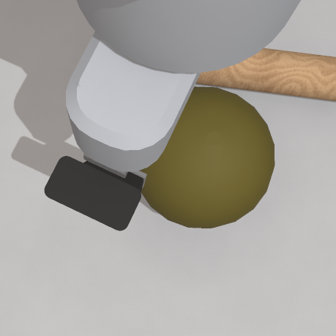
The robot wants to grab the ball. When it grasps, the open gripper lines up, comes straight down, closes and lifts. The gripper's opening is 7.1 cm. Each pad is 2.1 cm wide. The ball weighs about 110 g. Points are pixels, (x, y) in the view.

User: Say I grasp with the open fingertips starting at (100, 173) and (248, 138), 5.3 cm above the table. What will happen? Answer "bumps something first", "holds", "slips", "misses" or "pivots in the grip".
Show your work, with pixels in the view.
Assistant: Way in: a finger hits the ball at (256, 138).
Answer: bumps something first
